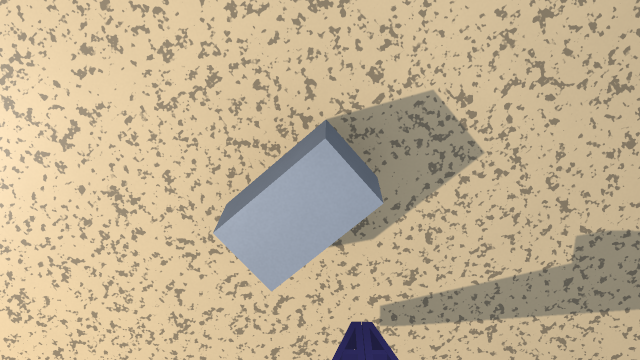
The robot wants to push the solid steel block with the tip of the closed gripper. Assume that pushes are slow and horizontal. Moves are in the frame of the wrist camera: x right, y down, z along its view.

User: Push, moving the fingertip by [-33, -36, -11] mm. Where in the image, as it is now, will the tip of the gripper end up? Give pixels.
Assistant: [252, 222]

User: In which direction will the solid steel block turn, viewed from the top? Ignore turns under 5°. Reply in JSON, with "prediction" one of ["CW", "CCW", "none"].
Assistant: {"prediction": "CW"}
